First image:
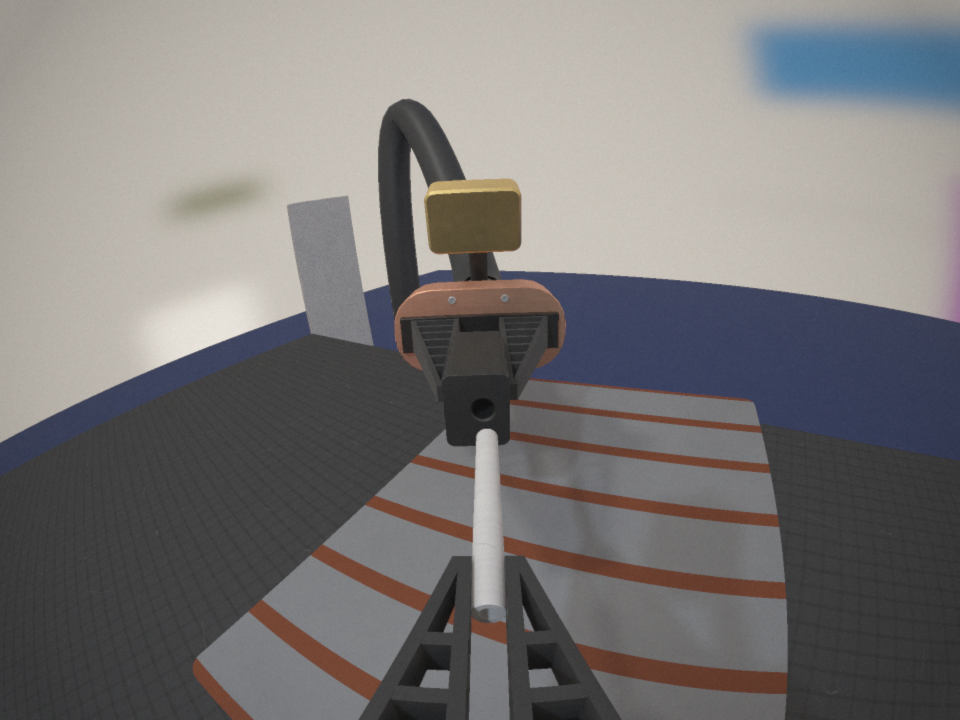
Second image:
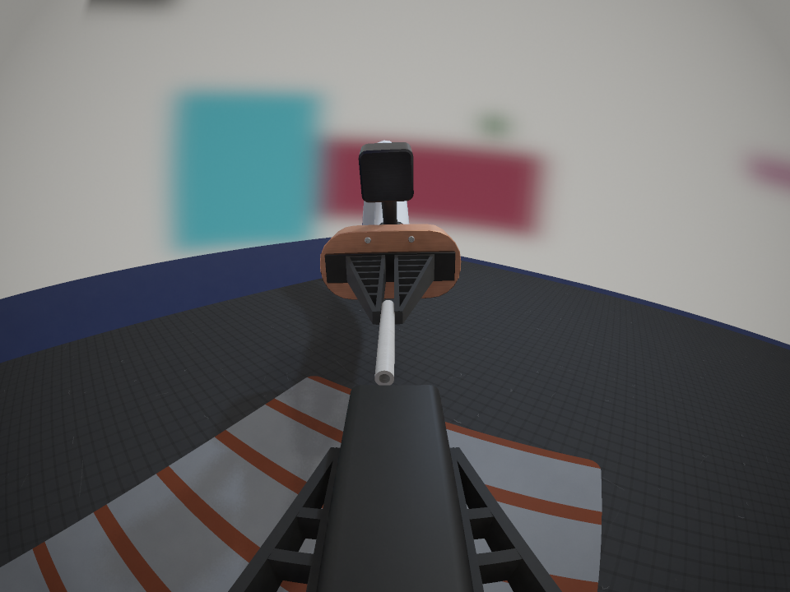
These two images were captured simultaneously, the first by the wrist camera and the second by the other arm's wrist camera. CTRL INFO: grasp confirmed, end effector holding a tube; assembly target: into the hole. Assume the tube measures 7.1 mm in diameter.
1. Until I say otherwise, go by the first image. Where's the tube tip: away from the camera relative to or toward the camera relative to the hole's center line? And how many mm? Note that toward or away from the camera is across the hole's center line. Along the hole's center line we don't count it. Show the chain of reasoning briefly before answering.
The first image: tip at [486, 438], hole at [483, 409]
The second image: tip at [384, 378], hole at [387, 423]
Let g be the gap along the axis, d the offset away from the first image's camera, and s the offset to the right in the first image
s ≈ 1.4 mm
In the first image it looks 9.4 mm out along the axis: 0.44 g + 0.9 d - 0.01 s = 9.4
In the second image it looks 16.1 mm out along the axis: 0.67 g - 0.74 d - 0.05 s = 16.1
Solving: g = 23.2 mm, d = -0.9 mm
Answer: toward, 0.9 mm
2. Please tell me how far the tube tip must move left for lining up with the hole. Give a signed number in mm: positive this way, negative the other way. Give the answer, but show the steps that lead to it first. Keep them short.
Tip at [486, 438], hole at [483, 409]
Gap along the axis ≈ 23.2 mm
Pushed straight in, it lands at [486, 407]
Its miss has a component of 3.6 px right
Scale that way ≈ 2.59 px/mm
Offset = 3.6 / 2.59 = 1.4 mm
Answer: +1.4
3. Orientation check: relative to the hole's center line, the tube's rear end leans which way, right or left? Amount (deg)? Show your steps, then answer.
Tip at [486, 438]
50 mm back along its center line: [488, 544]
If it were straight, that would be at [488, 544]
The difference has a component of 0.0 px right
At about 4.37 px/mm, that's 0.0 / 4.37 = 0.0 mm
Its rear end leans asin(0.0 / 50) = 0° that way
Answer: 0°
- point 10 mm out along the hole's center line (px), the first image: [482, 421]
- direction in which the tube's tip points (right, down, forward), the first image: [0.01, -0.33, 0.95]
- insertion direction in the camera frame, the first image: [0.01, -0.33, 0.95]
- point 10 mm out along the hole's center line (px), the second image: [387, 403]
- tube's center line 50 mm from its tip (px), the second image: [387, 321]
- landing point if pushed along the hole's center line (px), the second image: [382, 421]
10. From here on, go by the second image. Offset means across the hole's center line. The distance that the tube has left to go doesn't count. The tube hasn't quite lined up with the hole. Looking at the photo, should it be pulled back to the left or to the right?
It should be pulled back to the right.
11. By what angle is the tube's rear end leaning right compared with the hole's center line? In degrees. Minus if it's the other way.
0
